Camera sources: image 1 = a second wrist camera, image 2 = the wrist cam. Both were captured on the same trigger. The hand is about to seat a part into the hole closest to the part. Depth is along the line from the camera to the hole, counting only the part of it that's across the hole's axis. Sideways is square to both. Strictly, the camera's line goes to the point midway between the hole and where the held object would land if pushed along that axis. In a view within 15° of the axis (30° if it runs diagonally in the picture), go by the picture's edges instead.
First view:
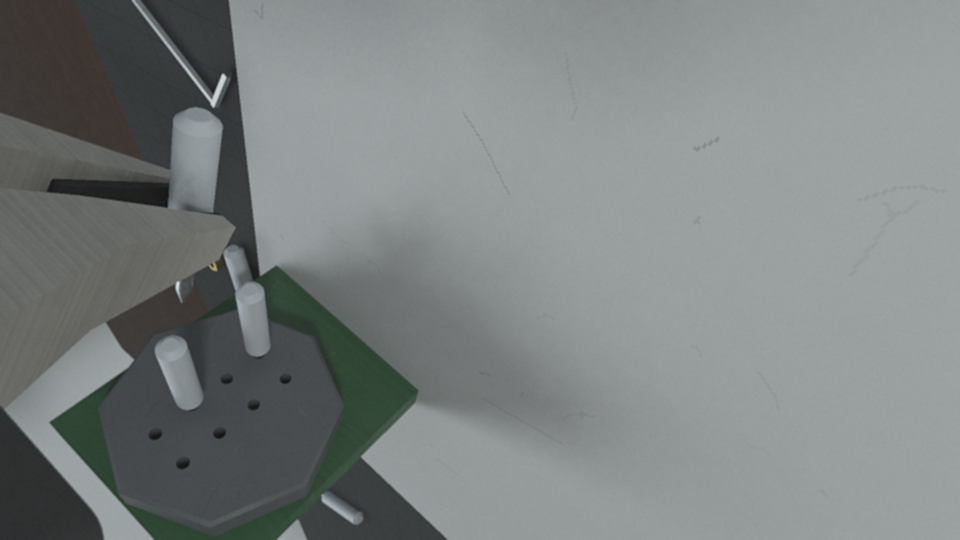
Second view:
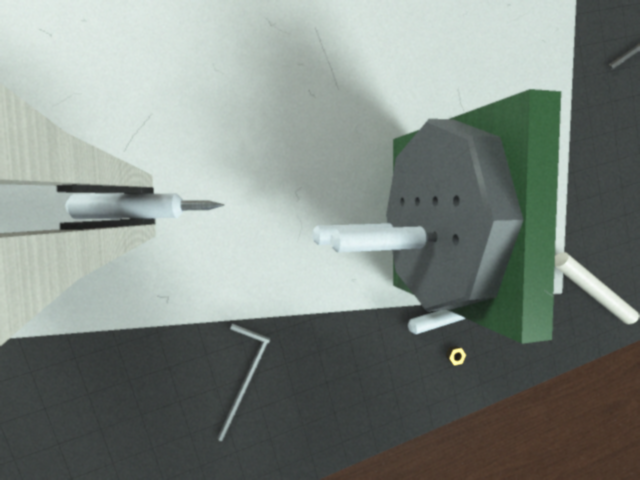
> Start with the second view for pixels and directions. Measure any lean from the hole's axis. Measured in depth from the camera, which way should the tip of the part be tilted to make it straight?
Away from the camera

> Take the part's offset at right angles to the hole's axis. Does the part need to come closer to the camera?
Yes.
